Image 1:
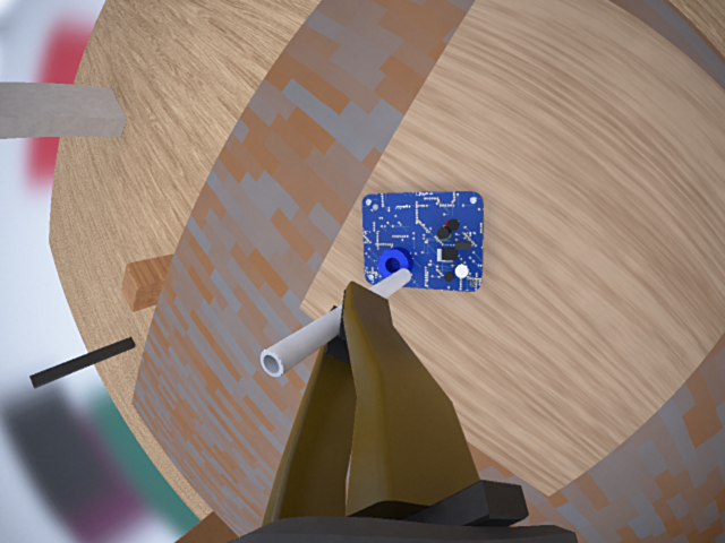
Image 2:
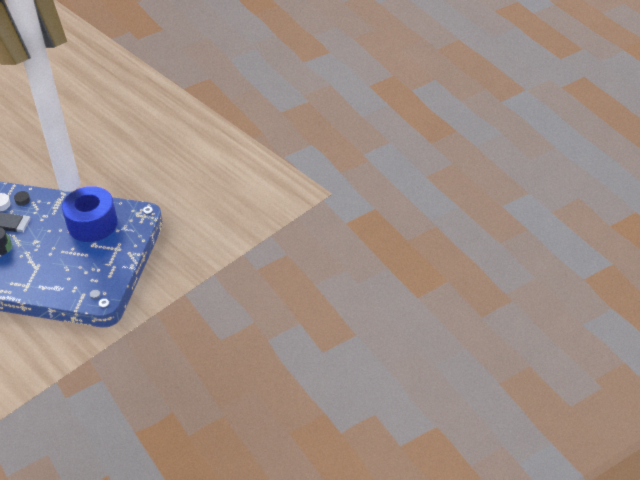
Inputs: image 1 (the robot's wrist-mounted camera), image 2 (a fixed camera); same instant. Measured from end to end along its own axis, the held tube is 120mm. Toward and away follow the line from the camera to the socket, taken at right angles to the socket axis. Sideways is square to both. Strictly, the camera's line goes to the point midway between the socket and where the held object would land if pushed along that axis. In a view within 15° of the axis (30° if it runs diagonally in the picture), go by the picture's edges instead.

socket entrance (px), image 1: [392, 265]
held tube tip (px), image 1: [404, 275]
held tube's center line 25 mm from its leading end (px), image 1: [389, 285]
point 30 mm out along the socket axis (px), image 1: [373, 275]
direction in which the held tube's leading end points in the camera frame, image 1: [0.43, -0.20, 0.88]
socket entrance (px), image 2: [87, 203]
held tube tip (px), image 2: [69, 184]
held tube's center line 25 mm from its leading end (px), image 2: [56, 136]
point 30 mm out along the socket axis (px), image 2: [72, 145]
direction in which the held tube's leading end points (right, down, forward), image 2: [0.03, 0.69, 0.72]
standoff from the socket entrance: 0.40 cm
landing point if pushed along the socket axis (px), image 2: [71, 191]
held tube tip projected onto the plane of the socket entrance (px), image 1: [406, 274]
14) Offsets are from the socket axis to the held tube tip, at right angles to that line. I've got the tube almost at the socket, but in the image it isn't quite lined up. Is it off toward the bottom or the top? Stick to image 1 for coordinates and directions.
bottom
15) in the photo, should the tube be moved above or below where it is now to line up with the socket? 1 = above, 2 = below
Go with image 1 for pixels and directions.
1
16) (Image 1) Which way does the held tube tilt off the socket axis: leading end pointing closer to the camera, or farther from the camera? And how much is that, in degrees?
0 deg
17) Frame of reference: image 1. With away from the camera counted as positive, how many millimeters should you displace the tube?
4.7 mm
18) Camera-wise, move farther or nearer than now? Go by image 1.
Farther
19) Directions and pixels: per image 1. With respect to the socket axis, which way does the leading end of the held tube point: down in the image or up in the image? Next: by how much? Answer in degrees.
0 deg
